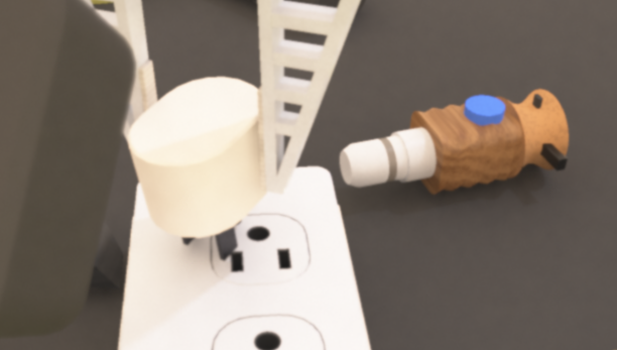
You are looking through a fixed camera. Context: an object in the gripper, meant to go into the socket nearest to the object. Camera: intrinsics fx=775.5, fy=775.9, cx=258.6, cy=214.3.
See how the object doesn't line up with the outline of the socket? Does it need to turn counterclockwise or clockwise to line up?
counterclockwise

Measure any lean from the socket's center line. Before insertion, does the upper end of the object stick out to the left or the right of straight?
left

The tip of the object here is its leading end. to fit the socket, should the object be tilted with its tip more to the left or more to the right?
left

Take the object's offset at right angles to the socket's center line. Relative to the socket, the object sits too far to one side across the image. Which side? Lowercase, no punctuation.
left

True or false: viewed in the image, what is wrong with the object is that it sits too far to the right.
False

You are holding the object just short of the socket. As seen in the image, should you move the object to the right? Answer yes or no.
Yes

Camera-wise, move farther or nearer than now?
Nearer

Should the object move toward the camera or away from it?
toward

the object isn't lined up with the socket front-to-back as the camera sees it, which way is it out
back, away from the camera

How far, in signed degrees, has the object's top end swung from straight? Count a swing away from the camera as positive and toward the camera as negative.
-3°

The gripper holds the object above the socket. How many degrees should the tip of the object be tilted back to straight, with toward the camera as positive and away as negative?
+3°
